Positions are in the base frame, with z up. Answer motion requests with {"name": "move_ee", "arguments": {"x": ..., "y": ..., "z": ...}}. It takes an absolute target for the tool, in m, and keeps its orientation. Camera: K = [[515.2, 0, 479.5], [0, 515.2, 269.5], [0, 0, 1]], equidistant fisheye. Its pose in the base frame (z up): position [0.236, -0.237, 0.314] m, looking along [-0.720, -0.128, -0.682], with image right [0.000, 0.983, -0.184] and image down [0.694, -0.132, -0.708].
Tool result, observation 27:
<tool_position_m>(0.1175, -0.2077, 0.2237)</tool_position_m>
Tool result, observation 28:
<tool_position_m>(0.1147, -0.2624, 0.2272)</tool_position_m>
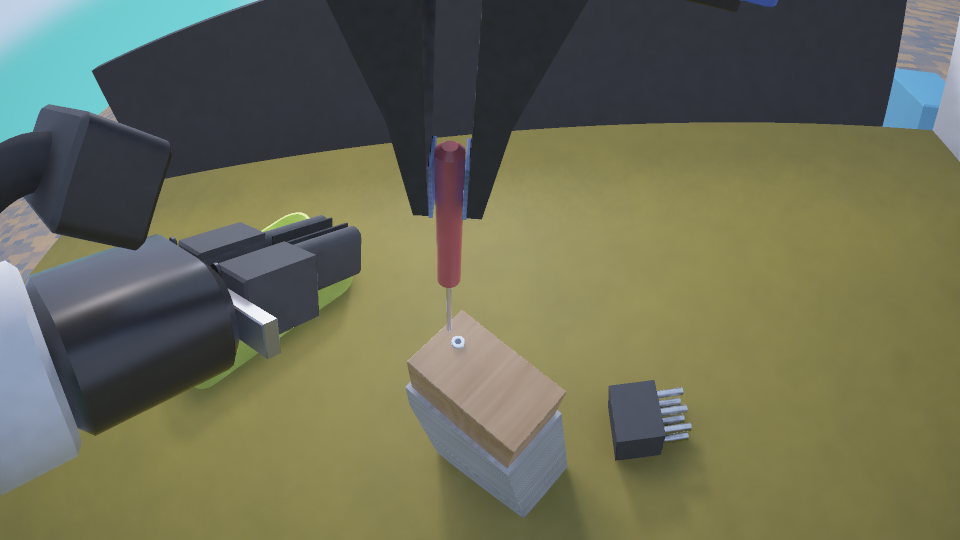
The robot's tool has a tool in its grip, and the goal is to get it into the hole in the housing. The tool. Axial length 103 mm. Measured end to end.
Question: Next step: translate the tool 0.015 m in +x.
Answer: {"name": "move_ee", "arguments": {"x": 0.1297, "y": -0.2624, "z": 0.2272}}
